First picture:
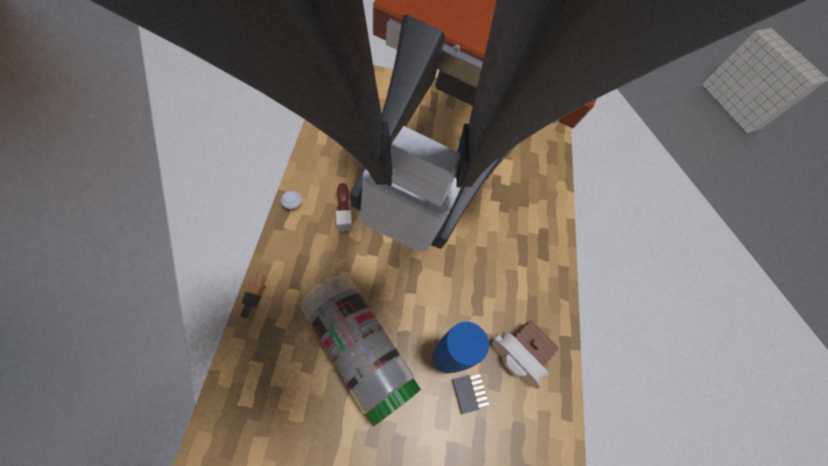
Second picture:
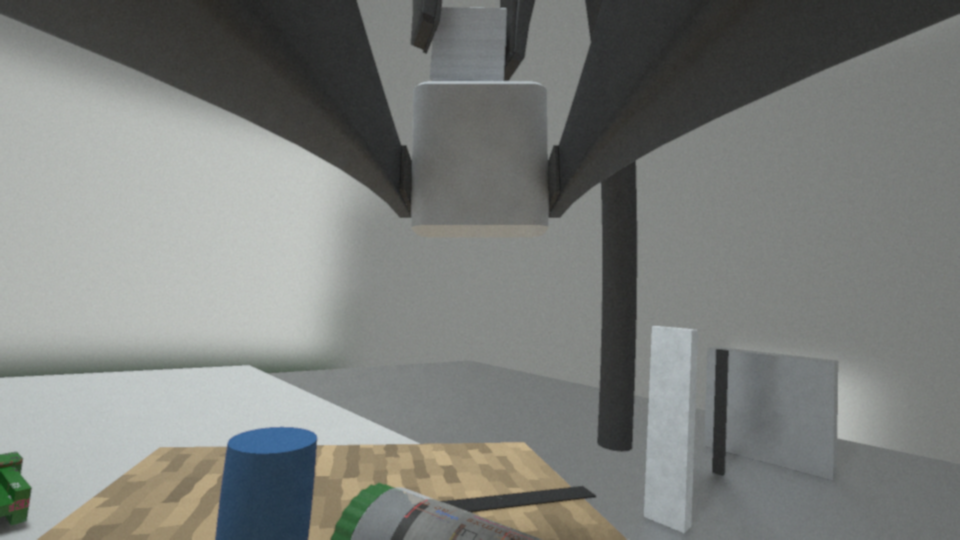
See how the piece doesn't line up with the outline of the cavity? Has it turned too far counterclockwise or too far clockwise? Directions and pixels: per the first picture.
clockwise

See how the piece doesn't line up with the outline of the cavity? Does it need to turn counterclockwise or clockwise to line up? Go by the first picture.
counterclockwise

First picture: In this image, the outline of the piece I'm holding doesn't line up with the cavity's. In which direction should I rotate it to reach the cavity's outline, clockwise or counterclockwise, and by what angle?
Counterclockwise, 3°.

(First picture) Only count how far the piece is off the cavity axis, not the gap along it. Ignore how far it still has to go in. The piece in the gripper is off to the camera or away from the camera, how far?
To the camera, 5.0 mm.

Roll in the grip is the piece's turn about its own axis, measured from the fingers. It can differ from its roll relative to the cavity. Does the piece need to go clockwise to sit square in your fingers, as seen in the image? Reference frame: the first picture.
No

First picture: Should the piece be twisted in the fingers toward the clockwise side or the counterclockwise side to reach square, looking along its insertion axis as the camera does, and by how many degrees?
the counterclockwise side, 25 degrees

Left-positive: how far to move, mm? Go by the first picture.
6.2 mm

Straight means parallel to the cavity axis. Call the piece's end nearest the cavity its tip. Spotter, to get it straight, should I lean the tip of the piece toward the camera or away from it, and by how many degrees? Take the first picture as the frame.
Toward the camera, 2°

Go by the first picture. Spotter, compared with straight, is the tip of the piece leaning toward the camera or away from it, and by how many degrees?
Away from the camera, 2°

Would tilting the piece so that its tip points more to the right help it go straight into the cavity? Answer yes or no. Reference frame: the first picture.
no

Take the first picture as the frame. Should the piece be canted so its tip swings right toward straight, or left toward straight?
Left

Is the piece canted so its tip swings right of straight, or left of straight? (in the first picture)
Right
